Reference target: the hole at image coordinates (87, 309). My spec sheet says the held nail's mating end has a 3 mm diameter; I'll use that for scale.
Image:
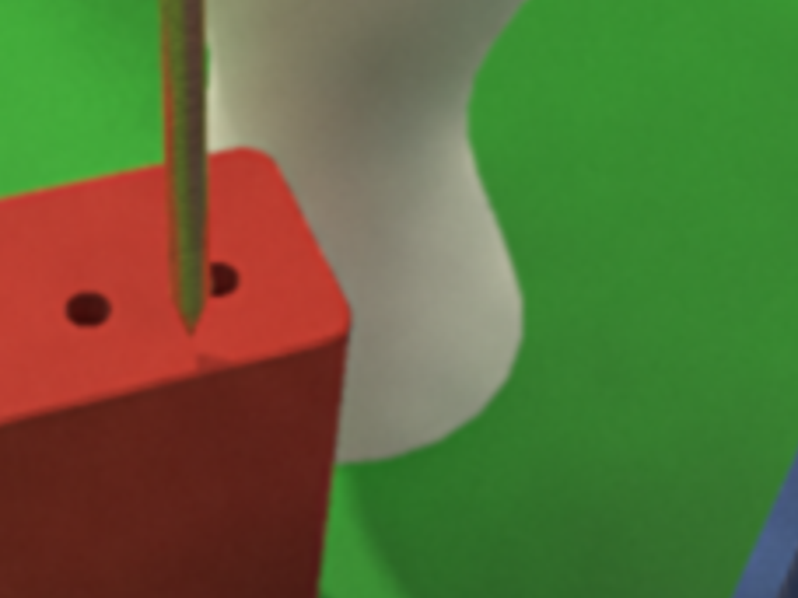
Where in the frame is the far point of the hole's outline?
(88, 291)

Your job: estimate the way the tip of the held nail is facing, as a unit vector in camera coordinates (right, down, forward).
[0.01, 0.78, 0.62]

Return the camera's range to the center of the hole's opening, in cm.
14.9 cm

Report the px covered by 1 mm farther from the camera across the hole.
10.5

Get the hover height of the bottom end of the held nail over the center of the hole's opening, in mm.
1.6

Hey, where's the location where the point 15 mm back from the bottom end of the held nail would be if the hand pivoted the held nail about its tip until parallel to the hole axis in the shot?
(196, 187)

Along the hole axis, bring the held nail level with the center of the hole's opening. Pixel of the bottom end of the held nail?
(190, 348)

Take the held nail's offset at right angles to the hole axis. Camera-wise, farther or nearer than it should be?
Nearer

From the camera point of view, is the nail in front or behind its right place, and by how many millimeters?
In front, 3.6 mm

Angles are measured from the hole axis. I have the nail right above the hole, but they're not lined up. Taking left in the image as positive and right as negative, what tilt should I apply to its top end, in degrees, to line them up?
-3°
